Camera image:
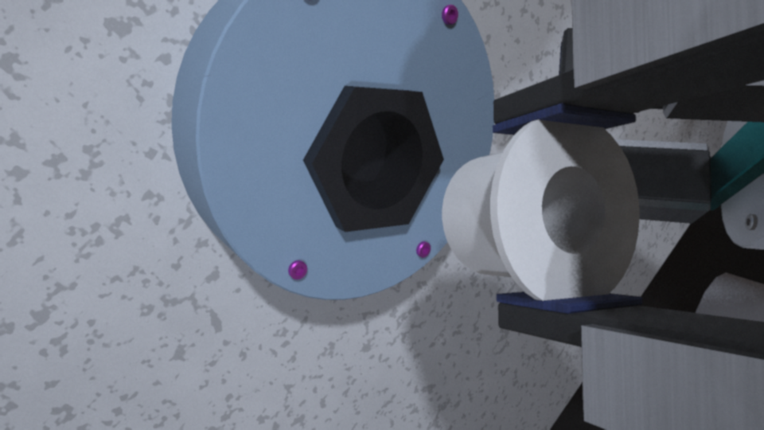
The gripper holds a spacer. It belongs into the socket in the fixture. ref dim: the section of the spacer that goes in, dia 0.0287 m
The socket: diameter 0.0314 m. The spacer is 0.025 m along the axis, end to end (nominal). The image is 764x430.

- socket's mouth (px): (384, 161)
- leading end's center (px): (491, 215)
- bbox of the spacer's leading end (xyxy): [442, 157, 536, 274]
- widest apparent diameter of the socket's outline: 100 px
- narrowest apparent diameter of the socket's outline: 79 px
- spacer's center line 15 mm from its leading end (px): (536, 212)
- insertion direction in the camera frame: [-0.57, -0.27, 0.78]
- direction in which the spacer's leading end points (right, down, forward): [-0.45, 0.04, 0.89]
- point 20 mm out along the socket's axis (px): (424, 174)
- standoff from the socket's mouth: 48.0 mm
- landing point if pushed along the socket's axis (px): (379, 175)
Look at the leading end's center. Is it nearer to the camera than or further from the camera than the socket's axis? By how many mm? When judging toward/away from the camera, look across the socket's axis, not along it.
0.1 mm nearer
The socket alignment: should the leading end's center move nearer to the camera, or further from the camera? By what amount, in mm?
0.1 mm further
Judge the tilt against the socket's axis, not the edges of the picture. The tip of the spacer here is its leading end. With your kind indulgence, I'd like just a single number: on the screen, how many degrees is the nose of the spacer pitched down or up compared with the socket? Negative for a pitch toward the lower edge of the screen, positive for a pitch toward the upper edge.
-15.2°
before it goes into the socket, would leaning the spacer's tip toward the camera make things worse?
no
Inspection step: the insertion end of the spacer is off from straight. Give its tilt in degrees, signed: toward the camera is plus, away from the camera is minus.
-13.4°
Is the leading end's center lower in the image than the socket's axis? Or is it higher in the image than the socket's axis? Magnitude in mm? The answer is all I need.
4.7 mm lower
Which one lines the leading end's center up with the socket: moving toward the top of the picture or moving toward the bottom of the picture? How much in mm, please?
4.7 mm up
